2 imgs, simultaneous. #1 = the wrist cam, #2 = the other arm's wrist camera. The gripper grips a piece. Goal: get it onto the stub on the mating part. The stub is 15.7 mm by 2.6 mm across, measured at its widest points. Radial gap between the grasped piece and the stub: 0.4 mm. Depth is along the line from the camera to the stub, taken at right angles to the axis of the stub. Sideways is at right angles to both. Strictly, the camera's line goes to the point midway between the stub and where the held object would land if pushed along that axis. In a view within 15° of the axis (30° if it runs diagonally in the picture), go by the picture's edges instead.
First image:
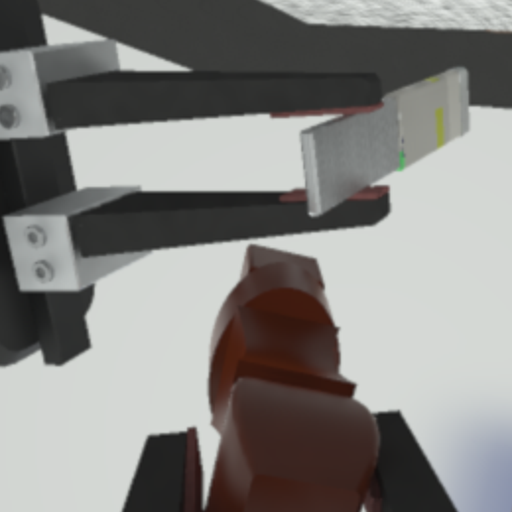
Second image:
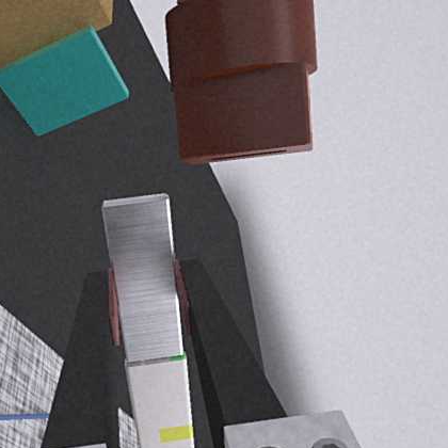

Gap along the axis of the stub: 10.0 mm
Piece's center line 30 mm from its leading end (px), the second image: (236, 8)
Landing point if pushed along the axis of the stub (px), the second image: (247, 198)
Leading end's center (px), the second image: (247, 155)
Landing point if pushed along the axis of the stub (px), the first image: (289, 301)
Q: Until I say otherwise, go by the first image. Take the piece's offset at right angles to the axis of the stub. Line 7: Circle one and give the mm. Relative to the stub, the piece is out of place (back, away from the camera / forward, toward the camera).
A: Back, away from the camera, 17.9 mm
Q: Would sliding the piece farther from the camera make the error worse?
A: Yes
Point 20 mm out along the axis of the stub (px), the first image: (262, 196)
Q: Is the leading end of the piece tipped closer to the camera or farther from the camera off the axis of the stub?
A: Farther
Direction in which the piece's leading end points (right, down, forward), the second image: [0.09, 0.99, 0.09]
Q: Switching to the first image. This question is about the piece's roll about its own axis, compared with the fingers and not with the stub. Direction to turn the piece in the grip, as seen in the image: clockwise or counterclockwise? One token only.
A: counterclockwise
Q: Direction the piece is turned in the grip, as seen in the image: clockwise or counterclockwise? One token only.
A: clockwise
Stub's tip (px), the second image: (134, 198)
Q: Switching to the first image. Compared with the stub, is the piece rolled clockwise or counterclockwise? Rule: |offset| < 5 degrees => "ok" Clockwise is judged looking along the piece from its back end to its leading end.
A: Clockwise
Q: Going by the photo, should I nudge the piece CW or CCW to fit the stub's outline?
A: Nudge it 21° CCW.
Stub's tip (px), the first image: (309, 174)
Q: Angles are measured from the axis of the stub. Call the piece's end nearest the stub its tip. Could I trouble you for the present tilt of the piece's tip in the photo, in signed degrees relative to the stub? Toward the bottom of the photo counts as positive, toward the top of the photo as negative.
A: -14°
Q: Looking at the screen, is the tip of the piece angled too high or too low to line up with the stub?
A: Too high
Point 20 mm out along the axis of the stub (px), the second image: (123, 112)
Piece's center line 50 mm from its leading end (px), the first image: (279, 427)
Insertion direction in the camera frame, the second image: [0.08, 0.84, 0.53]
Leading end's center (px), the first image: (267, 317)
